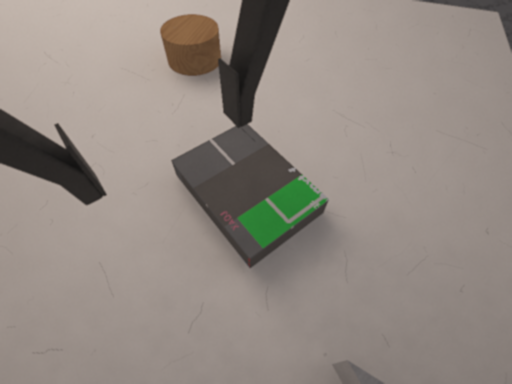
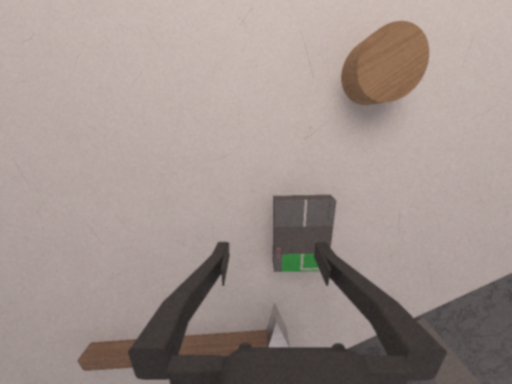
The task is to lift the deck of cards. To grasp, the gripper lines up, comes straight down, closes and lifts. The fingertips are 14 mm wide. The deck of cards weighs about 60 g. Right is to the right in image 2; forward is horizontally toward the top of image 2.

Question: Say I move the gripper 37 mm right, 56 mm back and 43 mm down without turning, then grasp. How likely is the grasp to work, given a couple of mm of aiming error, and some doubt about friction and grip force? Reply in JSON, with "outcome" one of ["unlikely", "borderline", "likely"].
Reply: {"outcome": "borderline"}

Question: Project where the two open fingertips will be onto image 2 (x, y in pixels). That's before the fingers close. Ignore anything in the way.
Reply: [270, 268] and [332, 269]

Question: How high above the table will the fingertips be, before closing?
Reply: 9 mm
